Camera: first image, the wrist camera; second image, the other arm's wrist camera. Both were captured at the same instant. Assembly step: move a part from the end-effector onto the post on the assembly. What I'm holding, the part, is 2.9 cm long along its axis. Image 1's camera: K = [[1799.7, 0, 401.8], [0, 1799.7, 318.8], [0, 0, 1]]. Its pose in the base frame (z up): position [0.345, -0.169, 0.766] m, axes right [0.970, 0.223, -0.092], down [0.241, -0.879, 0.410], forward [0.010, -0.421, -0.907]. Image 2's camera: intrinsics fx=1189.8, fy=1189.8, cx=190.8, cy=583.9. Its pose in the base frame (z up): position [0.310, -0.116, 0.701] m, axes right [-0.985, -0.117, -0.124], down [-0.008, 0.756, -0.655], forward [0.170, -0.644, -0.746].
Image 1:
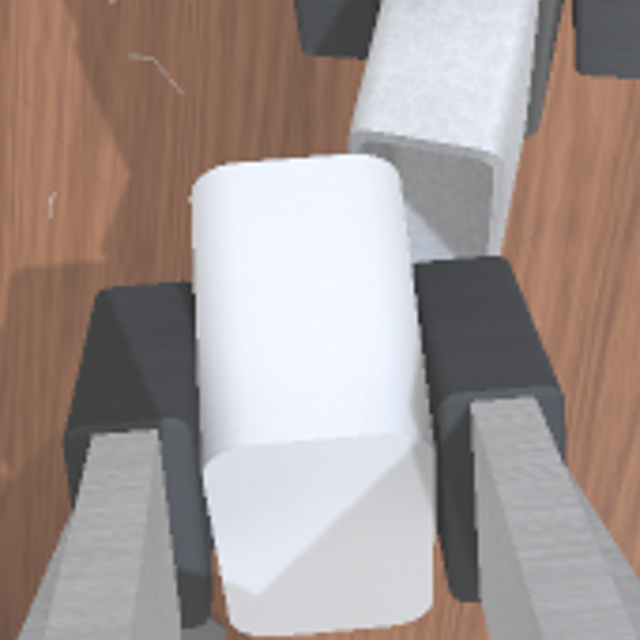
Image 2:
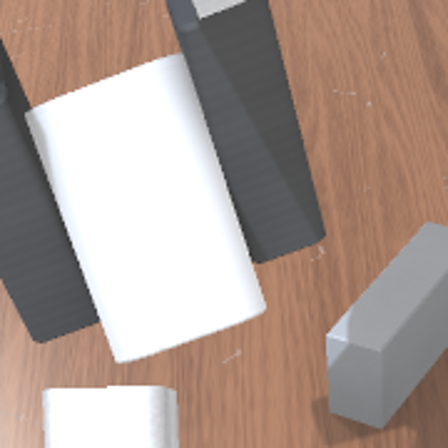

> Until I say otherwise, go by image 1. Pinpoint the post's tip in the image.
(425, 219)
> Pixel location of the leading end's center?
(303, 274)
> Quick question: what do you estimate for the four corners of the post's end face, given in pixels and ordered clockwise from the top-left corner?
(347, 126), (505, 153), (492, 299), (357, 275)
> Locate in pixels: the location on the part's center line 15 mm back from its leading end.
(314, 405)
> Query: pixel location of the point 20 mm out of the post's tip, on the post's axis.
(383, 406)
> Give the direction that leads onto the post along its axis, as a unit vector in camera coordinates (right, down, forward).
[0.20, -0.89, 0.41]
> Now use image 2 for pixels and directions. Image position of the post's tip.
(114, 390)
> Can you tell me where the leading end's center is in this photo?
(192, 325)
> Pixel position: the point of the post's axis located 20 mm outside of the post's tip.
(108, 232)
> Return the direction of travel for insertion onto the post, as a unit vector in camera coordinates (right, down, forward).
[0.04, 0.99, 0.14]
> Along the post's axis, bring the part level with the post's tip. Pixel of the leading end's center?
(194, 388)
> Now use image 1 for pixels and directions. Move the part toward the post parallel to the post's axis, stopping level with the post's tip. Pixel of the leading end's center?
(321, 202)
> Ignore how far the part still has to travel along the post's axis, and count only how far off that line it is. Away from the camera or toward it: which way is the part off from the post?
away
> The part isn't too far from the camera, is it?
Yes, it is.
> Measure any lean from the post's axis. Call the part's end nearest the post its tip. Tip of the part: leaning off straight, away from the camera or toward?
Away
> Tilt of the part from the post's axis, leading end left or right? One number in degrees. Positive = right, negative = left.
-15
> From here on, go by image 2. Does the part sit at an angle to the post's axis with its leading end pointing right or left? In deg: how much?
18° right
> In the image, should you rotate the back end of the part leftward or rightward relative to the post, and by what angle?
Rightward, 18°
